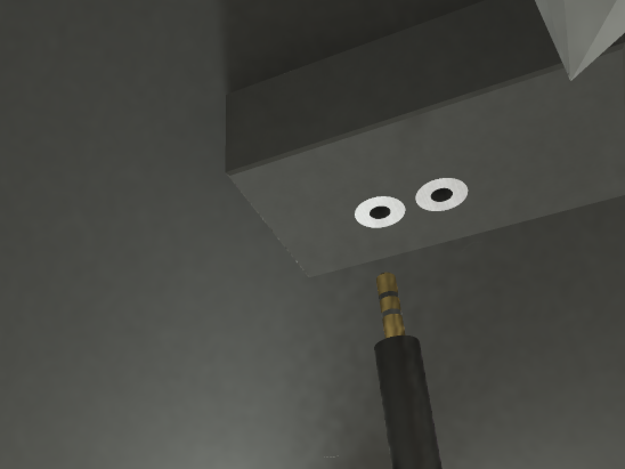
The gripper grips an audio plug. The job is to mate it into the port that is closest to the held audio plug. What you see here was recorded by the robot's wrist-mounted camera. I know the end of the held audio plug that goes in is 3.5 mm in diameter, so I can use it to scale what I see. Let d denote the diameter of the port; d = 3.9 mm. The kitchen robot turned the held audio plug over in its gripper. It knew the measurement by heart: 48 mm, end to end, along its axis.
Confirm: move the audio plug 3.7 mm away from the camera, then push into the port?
No. That move goes the wrong way. Tilt the audio plug's rear end 3° left, pivoting on its tip. Shift the audio plug 3.7 mm towards the camera. Then push it straight in.
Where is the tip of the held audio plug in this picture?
(385, 275)
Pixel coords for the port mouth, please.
(379, 212)
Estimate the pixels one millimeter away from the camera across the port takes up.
3.3
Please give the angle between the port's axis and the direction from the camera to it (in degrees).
53°
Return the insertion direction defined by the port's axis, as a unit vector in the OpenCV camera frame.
[-0.05, -0.89, 0.46]
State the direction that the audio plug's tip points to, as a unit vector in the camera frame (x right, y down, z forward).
[-0.10, -0.90, 0.43]
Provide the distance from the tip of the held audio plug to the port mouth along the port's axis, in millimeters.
11.3 mm
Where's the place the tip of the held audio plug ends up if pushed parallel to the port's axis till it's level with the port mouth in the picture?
(379, 224)
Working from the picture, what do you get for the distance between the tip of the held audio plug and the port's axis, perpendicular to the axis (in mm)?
3.7 mm
